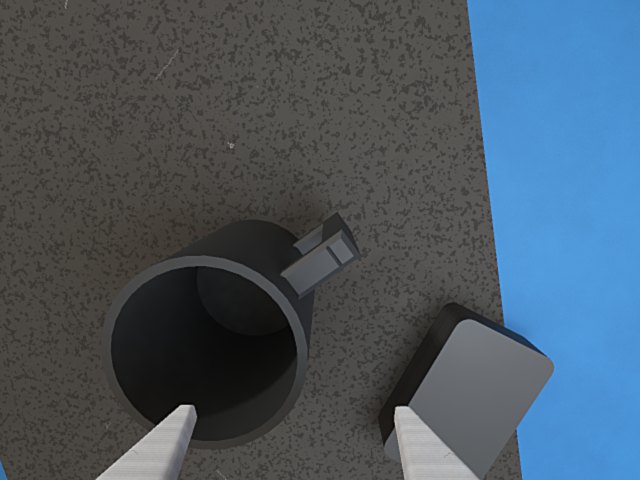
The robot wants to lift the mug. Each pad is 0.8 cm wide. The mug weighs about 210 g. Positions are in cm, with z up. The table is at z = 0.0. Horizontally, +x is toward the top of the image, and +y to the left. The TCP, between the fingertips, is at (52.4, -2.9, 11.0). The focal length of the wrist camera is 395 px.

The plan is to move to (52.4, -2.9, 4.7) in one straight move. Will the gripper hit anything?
Yes.

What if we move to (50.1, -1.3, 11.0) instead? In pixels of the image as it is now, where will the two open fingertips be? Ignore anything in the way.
(150, 476) and (342, 478)
